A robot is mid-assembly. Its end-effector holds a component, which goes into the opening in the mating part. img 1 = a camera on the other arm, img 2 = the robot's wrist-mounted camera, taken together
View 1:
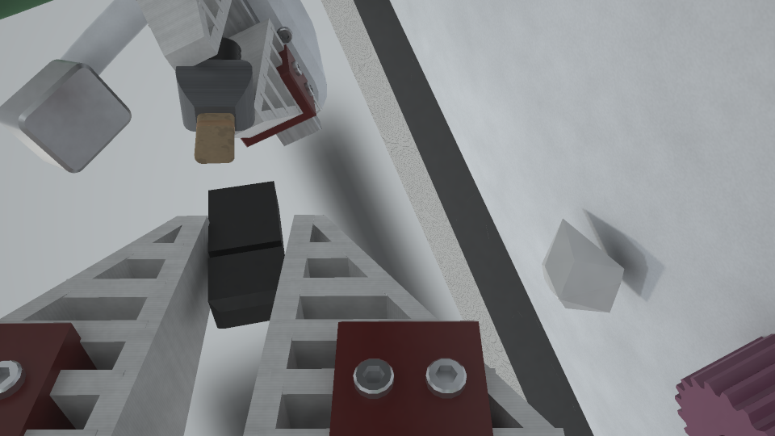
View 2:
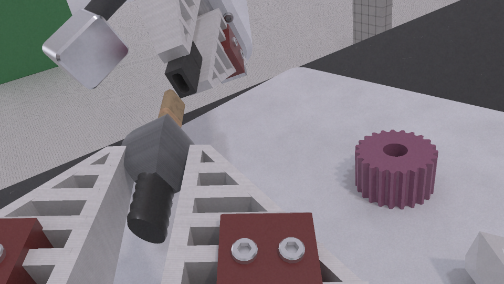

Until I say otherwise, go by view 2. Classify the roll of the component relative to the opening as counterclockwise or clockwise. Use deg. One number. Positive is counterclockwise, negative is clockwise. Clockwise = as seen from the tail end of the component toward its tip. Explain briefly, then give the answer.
Across its tip, its midline runs from (166, 89) to (182, 108)
Matched to the opening, that would run from (168, 89) to (181, 108)
So it's rolled about 7° counterclockwise
So: 7

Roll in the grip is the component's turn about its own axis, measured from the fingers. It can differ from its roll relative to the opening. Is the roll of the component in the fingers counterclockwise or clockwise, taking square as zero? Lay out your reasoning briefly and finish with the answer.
Across its tip, its midline runs from (166, 89) to (182, 108)
Square in the fingers, that would run from (172, 88) to (176, 109)
So it's rolled about 28° counterclockwise
So: counterclockwise

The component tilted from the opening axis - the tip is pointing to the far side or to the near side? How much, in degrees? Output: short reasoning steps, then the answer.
If it were straight, the component would be seen about 37° from end-on
It's seen about 38° from end-on
Its tail end leans 38 - 37 = 1° to the far side, so its tip points to the near side
So: near side, 1°

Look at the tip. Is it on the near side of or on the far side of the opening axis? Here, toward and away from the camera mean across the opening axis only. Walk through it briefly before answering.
View 2: tip at (174, 99), opening at (180, 83)
View 1: tip at (214, 157), opening at (244, 199)
Let g be the gap along the axis, d the offset away from view 2's camera, and s the offset to the right in view 2
s ≈ -0.7 mm
In view 2 it looks 5.0 mm out along the axis: 0.57 g + 0.82 d = 5.0
In view 1 it looks -5.5 mm across the axis (right is positive): 0.67 d + 0.74 s = -5.5
Solving: g = 19.5 mm, d = -7.4 mm
So: near side
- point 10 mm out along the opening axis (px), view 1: (242, 165)
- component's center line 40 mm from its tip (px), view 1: (218, 61)
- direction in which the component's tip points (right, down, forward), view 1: [0.18, 0.68, -0.71]
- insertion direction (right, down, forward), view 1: [0.21, 0.68, -0.71]
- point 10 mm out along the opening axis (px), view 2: (176, 100)
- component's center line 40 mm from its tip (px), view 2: (152, 205)
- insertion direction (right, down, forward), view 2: [-0.01, -0.67, 0.74]
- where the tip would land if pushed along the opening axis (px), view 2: (183, 65)
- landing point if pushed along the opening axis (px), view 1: (215, 222)
